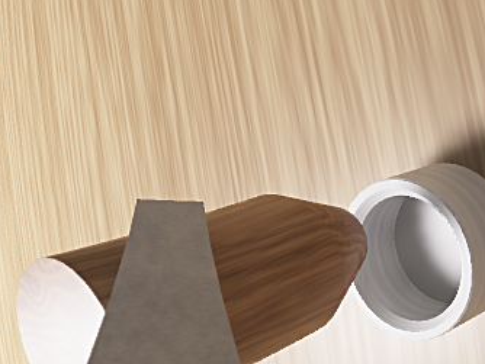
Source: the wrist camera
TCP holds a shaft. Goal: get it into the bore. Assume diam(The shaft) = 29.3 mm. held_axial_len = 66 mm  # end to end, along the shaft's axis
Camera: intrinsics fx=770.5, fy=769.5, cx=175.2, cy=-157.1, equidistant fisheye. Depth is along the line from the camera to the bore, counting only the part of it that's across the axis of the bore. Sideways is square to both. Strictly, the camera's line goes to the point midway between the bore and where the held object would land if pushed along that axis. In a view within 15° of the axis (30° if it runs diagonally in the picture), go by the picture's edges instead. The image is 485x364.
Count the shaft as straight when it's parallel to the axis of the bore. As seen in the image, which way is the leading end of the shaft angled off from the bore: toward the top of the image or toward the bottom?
top
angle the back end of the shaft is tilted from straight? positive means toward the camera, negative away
+7°
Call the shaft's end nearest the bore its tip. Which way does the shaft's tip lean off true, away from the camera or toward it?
Away
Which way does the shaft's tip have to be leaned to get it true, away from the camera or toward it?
Toward
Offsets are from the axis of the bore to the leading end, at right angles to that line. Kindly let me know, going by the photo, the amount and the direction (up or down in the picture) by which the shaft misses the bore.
Up, 9.3 mm
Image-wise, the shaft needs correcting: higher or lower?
Lower
